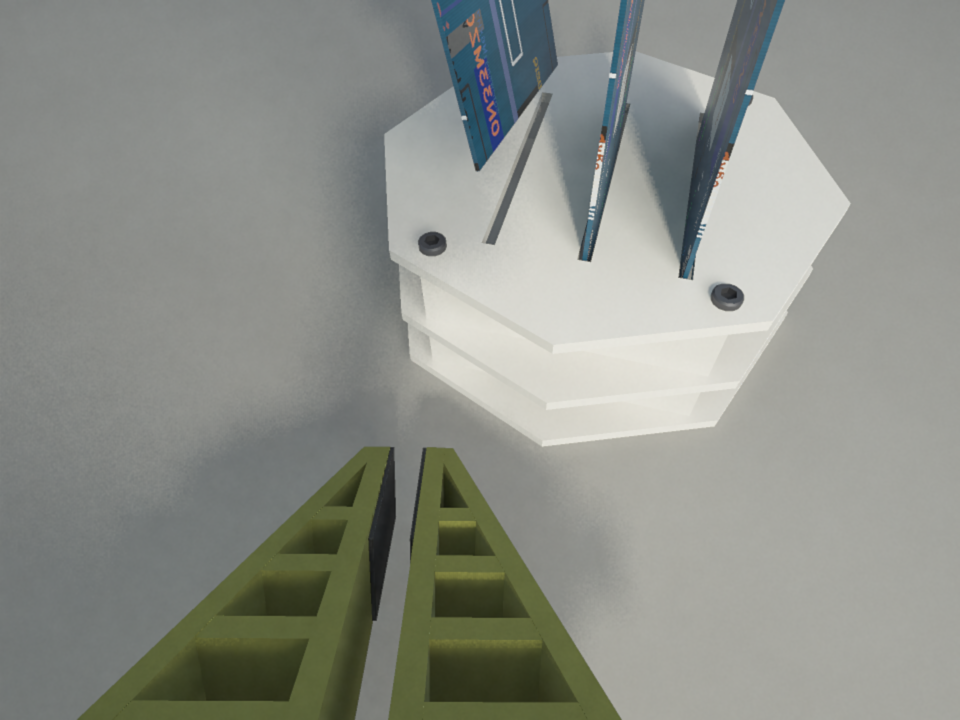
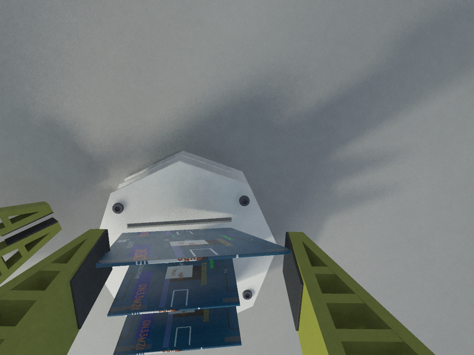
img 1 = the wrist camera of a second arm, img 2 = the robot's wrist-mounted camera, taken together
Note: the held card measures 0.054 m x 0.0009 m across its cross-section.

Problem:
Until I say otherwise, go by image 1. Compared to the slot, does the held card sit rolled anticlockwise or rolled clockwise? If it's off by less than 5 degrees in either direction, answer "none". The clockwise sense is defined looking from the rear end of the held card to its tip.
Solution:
none

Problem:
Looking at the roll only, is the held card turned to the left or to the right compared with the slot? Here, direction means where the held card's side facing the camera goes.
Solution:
Left

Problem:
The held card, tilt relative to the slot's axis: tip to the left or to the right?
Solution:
Right

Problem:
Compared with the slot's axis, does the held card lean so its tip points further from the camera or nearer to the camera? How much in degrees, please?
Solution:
Nearer, 13 degrees

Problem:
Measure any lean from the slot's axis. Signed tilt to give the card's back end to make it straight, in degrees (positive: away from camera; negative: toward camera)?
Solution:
-13°
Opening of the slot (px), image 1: (521, 159)
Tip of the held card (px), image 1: (522, 111)
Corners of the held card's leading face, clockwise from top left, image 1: (553, 68), (556, 67), (482, 168), (478, 168)
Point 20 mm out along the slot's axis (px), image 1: (523, 74)
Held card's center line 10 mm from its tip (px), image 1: (512, 61)
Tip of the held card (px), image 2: (178, 230)
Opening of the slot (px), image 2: (179, 222)
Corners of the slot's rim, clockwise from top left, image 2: (126, 223), (231, 217), (231, 222), (127, 228)
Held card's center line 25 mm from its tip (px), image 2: (182, 235)
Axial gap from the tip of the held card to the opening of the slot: 11.8 mm
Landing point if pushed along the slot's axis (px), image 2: (179, 222)
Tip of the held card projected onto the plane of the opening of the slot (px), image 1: (521, 159)
